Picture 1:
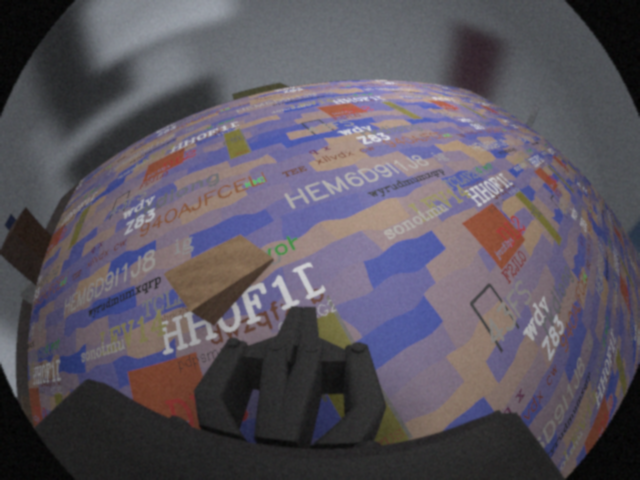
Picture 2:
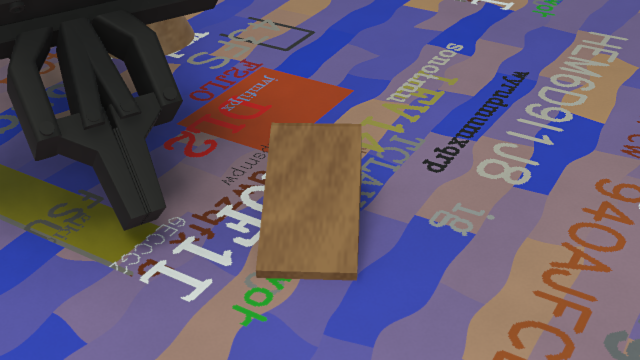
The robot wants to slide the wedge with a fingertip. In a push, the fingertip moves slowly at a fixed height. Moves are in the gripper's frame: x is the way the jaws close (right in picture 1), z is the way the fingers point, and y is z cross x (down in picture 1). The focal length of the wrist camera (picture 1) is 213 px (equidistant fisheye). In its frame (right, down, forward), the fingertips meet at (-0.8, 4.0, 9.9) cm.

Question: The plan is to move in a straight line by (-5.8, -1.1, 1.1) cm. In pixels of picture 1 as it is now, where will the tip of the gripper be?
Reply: (206, 287)

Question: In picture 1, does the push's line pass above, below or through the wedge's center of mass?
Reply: Below it

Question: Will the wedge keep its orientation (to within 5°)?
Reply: No
